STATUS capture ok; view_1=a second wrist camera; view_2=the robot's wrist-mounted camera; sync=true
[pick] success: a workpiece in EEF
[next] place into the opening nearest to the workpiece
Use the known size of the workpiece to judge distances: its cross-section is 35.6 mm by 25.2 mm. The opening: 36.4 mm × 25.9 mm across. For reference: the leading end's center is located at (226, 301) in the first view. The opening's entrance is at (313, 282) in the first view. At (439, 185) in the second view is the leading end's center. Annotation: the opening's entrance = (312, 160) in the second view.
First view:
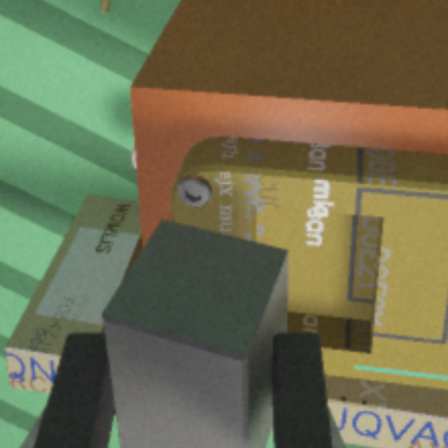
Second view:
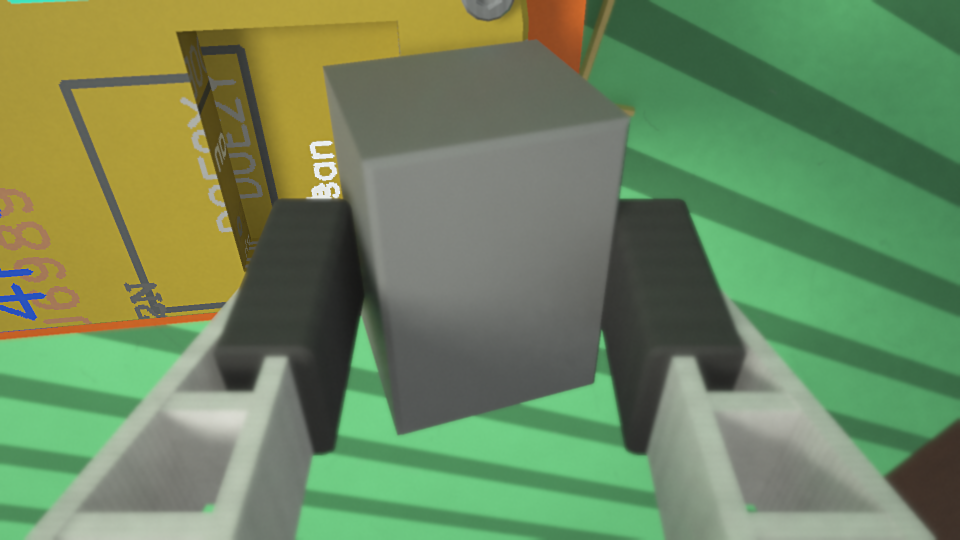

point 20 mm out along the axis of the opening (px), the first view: (306, 367)
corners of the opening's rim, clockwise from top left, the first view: (250, 204), (383, 217), (371, 353), (250, 339)
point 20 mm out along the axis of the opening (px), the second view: (303, 248)
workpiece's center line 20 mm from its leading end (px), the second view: (490, 274)
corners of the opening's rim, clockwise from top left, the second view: (175, 31), (397, 20), (416, 257), (244, 272)
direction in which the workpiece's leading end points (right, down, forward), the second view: [-0.32, -0.57, 0.75]
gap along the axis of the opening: 0.0078 m
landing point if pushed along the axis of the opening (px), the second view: (434, 156)
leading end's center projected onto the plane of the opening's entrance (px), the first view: (233, 271)
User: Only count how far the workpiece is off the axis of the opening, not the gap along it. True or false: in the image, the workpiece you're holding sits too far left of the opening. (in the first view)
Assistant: True
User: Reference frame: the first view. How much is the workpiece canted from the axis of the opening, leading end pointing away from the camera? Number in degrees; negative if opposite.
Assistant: -3
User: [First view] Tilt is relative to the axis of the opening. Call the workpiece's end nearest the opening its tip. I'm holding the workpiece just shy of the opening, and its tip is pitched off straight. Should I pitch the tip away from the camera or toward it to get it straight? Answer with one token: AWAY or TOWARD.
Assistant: AWAY
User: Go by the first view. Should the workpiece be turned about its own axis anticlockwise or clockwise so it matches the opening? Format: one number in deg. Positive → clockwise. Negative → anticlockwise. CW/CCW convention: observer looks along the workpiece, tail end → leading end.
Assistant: 0
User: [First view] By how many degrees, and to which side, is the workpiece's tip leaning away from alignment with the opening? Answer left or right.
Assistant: 10 degrees, right
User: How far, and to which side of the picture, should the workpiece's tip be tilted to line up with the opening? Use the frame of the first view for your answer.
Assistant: 10° to the left
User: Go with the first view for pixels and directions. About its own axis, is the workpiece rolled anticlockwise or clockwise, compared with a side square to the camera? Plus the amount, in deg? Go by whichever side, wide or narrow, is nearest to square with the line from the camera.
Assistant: anticlockwise, 19 degrees
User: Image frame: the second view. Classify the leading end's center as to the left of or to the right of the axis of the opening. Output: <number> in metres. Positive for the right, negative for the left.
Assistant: 0.0166
